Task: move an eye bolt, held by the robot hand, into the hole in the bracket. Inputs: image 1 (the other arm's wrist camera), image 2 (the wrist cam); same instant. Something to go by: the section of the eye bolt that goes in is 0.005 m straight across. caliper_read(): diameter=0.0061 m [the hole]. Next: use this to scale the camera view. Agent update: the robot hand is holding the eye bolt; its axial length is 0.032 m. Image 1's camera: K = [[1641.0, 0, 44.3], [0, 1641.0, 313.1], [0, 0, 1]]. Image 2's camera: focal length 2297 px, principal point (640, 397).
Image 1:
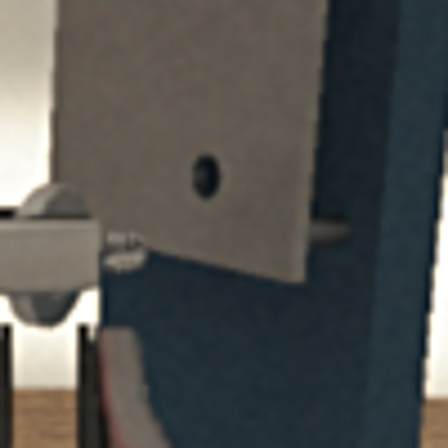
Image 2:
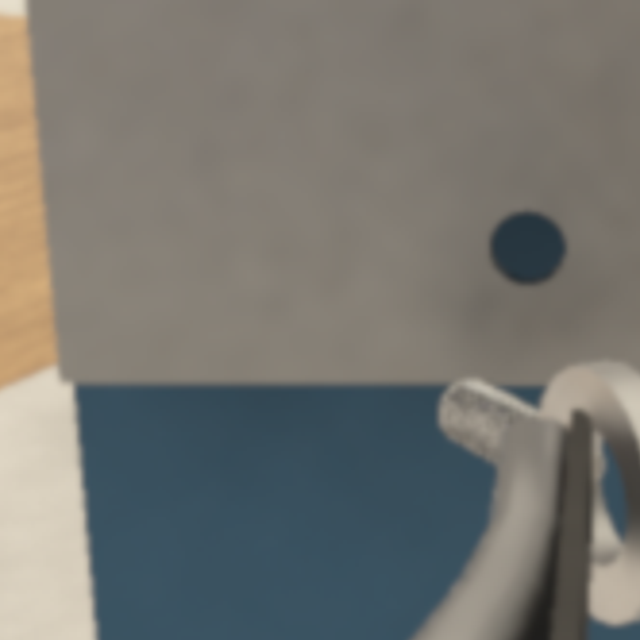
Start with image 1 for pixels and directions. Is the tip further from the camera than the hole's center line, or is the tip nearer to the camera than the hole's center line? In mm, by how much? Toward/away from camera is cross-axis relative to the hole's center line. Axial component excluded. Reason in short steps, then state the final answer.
Image 1: tip at (129, 251), hole at (206, 176)
Image 2: tip at (467, 409), hole at (527, 248)
Let g be the gap along the axis, d the offset away from image 1's camera, and s the offset downward in image 1
s ≈ 9.6 mm
In image 1 it looks 10.0 mm out along the axis: 0.77 g + 0.63 d - 0.02 s = 10.0
In image 2 it looks -2.1 mm across the axis (right is positive): -0.94 d + 0.33 s = -2.1
Solving: g = 8.7 mm, d = 5.6 mm
Answer: 5.6 mm further

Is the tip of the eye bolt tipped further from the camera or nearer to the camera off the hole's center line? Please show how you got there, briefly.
If it were straight, the eye bolt would be seen about 53° from end-on
It's seen about 24° from end-on
Its rear end leans 53 - 24 = 29° nearer to the camera, so its tip points further from the camera
Answer: further
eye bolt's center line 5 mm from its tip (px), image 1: (114, 252)
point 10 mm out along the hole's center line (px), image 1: (145, 176)
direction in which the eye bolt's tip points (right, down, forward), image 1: [0.45, -0.06, 0.89]
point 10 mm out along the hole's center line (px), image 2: (520, 286)
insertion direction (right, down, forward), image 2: [0.01, -0.34, 0.94]
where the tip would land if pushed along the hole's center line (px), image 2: (475, 372)
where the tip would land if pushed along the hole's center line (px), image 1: (180, 249)
